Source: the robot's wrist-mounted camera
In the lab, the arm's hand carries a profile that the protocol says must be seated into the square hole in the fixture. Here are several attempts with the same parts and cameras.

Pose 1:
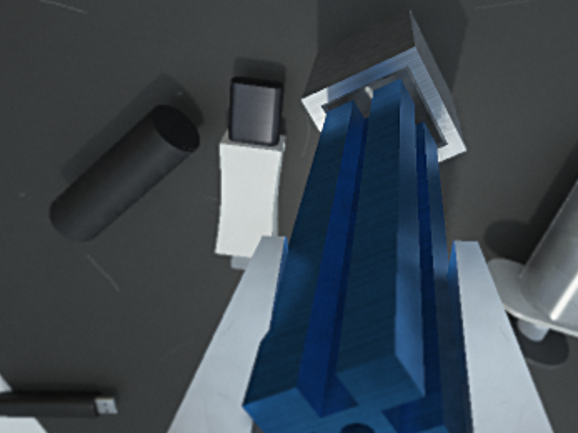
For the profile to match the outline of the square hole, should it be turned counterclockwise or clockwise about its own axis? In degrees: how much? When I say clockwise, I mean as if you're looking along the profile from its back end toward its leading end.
clockwise, 0.7°

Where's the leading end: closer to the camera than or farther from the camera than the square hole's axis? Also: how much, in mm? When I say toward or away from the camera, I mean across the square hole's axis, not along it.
farther, 0.1 mm

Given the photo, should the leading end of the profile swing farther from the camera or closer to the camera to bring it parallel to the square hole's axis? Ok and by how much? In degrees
farther, 0.9°

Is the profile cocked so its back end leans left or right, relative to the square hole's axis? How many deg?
left, 1.8°

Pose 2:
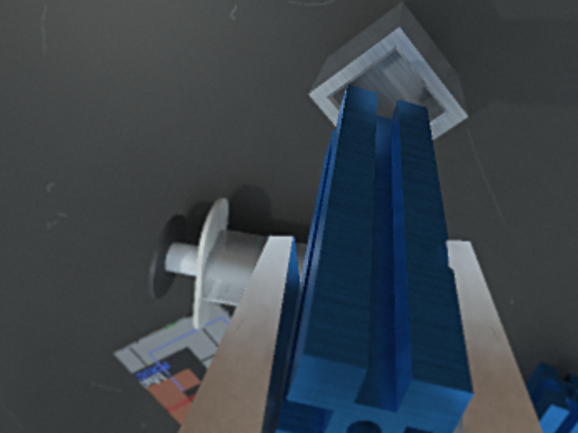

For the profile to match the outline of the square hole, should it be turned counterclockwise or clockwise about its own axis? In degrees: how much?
clockwise, 34.8°

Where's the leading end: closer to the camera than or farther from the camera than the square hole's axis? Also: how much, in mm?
farther, 1.9 mm

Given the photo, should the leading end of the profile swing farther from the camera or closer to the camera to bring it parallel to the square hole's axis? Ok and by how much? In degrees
farther, 2.8°

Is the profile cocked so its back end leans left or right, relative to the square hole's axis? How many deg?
right, 3.2°

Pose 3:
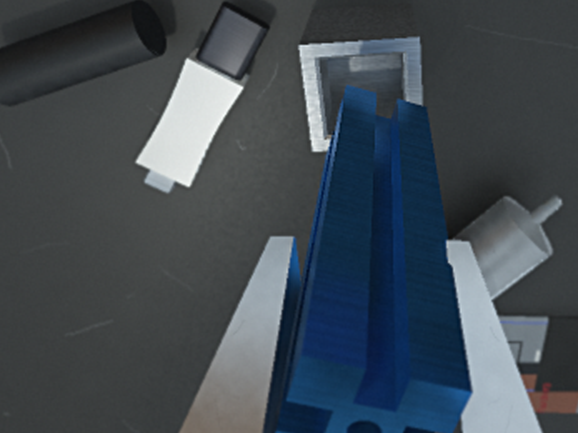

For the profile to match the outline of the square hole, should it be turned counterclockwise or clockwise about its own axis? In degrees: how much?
counterclockwise, 20.2°

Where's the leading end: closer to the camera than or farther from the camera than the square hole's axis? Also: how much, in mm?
farther, 4.1 mm

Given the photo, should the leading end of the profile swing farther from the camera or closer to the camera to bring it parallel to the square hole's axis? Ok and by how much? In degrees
farther, 0.1°

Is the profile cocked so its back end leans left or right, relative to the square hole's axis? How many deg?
left, 1.5°

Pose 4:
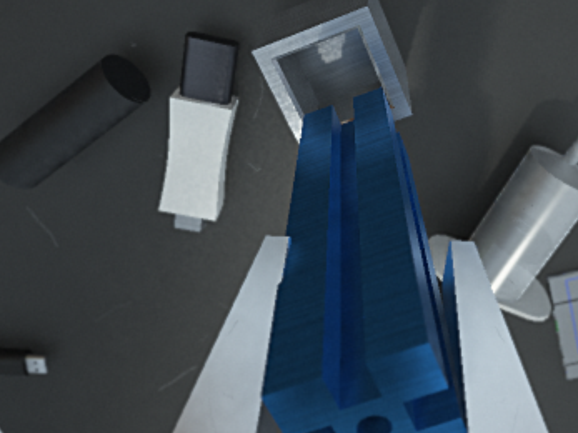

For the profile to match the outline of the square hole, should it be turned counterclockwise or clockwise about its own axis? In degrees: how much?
counterclockwise, 2.1°

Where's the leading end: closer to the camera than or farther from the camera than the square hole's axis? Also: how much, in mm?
farther, 10.0 mm

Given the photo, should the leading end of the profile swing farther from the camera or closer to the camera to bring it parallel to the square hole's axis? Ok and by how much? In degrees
closer, 1.5°

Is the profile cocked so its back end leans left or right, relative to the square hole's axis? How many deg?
right, 3.0°
